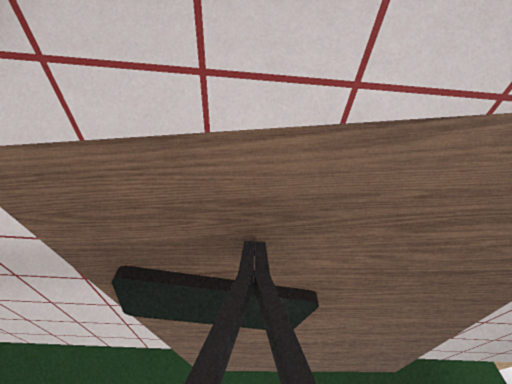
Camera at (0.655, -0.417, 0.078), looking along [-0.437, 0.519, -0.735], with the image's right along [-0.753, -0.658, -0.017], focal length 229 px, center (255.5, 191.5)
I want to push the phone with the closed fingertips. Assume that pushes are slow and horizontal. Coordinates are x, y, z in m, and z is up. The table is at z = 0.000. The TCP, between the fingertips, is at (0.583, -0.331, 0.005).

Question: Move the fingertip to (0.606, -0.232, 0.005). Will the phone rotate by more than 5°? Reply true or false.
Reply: true

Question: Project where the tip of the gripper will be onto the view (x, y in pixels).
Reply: (143, 293)

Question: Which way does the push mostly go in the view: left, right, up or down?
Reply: left

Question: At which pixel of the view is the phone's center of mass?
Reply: (217, 304)

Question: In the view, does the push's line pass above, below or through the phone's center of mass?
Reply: Above it
